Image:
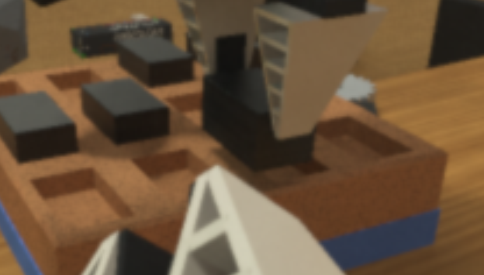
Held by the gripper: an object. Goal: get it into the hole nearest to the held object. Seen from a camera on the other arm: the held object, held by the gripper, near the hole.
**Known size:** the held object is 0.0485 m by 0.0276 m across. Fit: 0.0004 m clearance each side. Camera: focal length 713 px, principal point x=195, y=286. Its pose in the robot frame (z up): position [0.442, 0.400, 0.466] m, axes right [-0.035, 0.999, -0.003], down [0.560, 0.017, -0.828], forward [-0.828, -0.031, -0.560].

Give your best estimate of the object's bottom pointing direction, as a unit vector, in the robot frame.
[-0.01, -0.03, -1.00]
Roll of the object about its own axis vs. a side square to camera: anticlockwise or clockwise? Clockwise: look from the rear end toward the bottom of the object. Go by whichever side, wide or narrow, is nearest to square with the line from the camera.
Anticlockwise
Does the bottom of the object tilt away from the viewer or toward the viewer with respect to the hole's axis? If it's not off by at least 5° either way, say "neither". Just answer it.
neither
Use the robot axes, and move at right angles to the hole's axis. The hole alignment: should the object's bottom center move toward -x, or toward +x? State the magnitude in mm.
Hard to tell from this view: somewhere between 14.0 mm -x and 3.0 mm -x. A closer look or another angle would help.
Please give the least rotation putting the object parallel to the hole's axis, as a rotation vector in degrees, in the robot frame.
[1, -1, 0]
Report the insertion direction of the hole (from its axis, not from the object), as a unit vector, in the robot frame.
[0.00, 0.00, -1.00]
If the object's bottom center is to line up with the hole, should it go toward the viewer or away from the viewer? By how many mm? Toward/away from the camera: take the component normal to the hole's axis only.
Hard to tell from this view: somewhere between 8.0 mm away and 19.0 mm away. A closer look or another angle would help.
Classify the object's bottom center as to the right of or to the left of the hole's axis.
Left
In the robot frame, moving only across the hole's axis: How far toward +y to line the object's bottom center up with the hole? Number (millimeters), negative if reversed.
9.5
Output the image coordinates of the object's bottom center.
x=254, y=145
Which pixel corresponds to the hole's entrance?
x=273, y=155
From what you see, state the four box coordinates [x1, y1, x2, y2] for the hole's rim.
[220, 131, 332, 182]
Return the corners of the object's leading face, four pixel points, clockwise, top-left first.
x=202, y=129, x=254, y=121, x=310, y=161, x=254, y=172
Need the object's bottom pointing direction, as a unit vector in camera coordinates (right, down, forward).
[-0.02, 0.82, 0.57]
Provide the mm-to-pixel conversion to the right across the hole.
2.2
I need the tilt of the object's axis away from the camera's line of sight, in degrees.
67
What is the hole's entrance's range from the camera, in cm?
32.8 cm
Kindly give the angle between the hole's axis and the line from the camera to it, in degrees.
66
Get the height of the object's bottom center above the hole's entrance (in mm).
9.4
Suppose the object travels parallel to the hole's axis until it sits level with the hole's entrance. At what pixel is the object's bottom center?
x=253, y=165
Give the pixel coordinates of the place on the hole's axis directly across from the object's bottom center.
x=274, y=135
